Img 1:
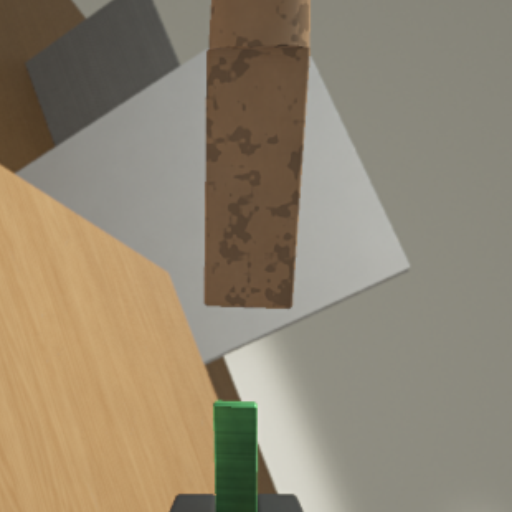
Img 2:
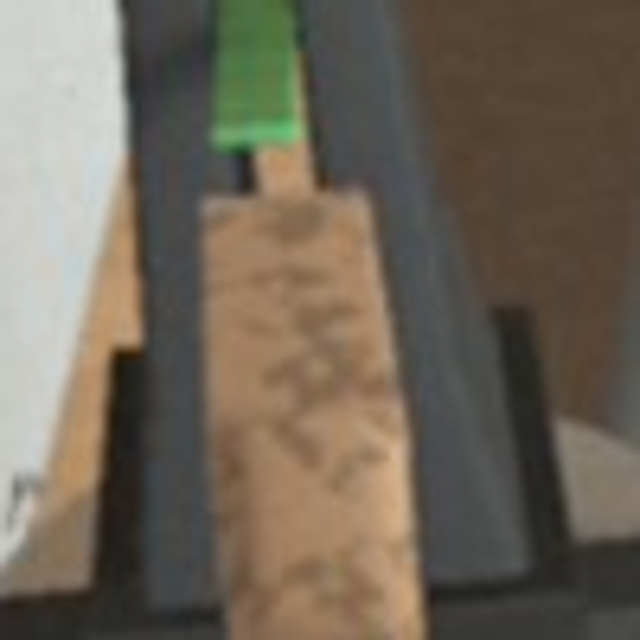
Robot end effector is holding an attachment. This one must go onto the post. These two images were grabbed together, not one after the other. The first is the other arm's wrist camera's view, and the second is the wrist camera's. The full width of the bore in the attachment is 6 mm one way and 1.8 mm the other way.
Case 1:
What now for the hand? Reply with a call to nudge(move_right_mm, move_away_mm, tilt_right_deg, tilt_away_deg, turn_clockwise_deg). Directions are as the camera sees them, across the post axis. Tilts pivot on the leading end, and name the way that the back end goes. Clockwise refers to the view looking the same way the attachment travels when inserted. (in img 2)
nudge(-1.7, 0.1, -2, 0, 0)
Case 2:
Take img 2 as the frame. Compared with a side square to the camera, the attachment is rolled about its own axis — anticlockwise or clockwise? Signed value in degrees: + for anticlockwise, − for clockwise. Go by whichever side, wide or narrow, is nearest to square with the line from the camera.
-2
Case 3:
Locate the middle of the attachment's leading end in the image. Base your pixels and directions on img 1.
(248, 302)
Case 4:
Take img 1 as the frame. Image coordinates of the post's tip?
(235, 402)
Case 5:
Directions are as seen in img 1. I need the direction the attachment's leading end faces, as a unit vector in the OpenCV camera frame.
[0.00, 0.93, 0.37]
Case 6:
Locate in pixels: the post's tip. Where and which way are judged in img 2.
(254, 137)
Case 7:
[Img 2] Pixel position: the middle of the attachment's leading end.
(283, 233)
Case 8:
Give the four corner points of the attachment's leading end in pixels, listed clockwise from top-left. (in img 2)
(197, 197), (364, 186), (366, 268), (203, 279)
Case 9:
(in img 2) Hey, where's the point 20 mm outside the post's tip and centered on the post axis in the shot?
(254, 301)
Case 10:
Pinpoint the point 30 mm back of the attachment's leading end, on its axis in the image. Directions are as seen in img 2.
(315, 548)
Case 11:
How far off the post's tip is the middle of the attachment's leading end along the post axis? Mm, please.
12.5 mm
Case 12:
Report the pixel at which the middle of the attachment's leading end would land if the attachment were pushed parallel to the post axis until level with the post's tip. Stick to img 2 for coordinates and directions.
(281, 136)
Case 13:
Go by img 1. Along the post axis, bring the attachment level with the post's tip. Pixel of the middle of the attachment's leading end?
(249, 402)
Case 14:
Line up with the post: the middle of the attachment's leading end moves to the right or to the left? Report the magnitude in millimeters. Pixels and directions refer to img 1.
left, 1.7 mm
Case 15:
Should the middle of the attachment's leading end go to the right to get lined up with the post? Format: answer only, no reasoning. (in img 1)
no
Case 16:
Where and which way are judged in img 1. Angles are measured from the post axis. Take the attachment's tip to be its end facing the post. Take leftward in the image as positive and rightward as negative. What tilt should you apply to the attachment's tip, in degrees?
-2°
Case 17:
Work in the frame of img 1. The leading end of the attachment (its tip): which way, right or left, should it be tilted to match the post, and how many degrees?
Right, 2°
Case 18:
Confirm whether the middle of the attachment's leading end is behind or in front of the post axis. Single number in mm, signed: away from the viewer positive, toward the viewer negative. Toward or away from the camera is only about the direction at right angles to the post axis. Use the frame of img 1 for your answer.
-0.1
